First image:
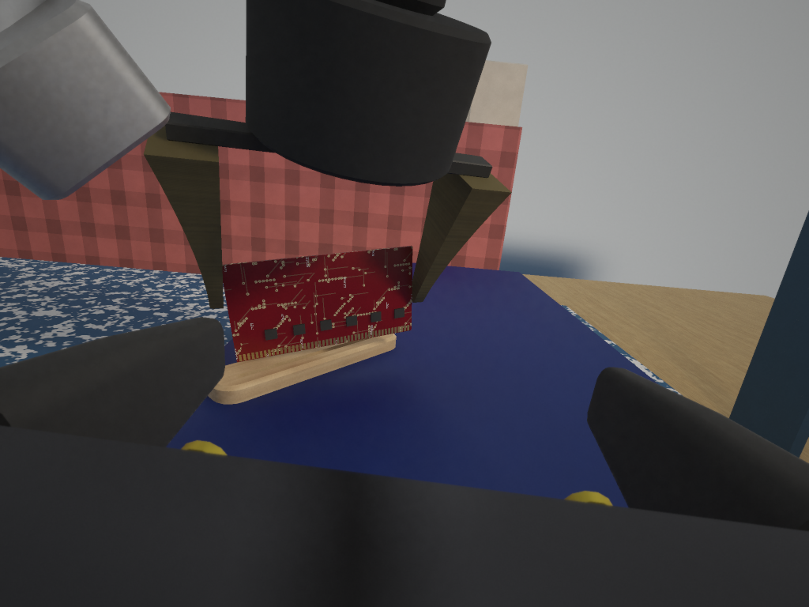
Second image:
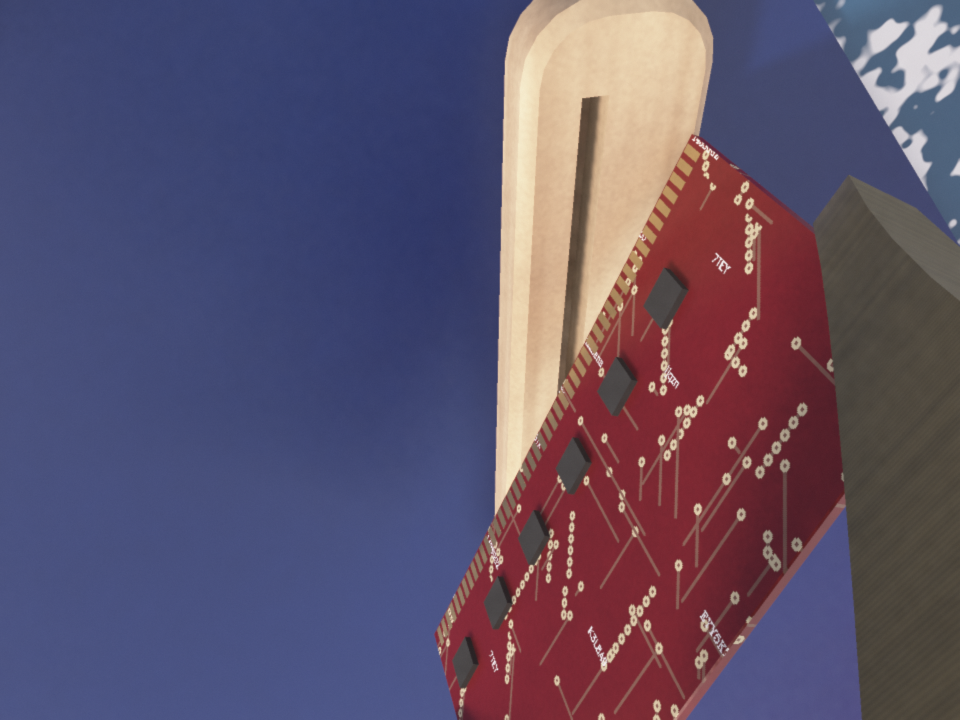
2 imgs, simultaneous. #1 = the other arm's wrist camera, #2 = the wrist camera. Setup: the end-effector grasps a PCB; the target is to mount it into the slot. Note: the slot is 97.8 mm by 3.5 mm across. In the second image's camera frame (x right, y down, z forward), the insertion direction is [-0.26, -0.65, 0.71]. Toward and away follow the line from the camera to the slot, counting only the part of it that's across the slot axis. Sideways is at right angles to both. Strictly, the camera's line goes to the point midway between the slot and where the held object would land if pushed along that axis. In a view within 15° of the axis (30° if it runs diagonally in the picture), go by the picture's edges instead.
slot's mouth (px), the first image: (322, 351)
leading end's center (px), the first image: (330, 344)
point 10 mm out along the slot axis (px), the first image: (322, 334)
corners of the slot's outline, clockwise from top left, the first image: (236, 375), (381, 332), (385, 333), (240, 377)
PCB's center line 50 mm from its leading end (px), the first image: (324, 255)
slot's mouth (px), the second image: (568, 385)
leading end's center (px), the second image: (546, 423)
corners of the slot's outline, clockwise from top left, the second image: (581, 103), (608, 100), (559, 562), (542, 566)
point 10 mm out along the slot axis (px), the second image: (589, 430)
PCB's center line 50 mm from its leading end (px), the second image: (689, 702)
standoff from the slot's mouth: 5 mm
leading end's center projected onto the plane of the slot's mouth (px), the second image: (536, 398)
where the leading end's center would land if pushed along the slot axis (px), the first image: (330, 353)
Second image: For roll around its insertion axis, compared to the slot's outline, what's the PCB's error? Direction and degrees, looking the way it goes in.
Clockwise 24.2°
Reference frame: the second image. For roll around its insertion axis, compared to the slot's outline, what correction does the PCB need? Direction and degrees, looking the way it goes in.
Counterclockwise 24.2°
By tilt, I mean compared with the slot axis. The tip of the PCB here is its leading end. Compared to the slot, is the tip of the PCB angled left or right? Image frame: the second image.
Left.
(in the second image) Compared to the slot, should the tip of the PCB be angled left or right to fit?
Right.
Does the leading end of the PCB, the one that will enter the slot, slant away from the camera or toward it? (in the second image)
away
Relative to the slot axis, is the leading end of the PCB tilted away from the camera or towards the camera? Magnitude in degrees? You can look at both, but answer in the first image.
away, 4.4°
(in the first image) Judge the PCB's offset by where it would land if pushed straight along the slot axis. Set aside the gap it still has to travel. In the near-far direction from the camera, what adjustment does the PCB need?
Move it farther from the camera.
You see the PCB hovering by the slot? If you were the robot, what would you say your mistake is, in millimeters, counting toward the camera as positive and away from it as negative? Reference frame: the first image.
+3 mm
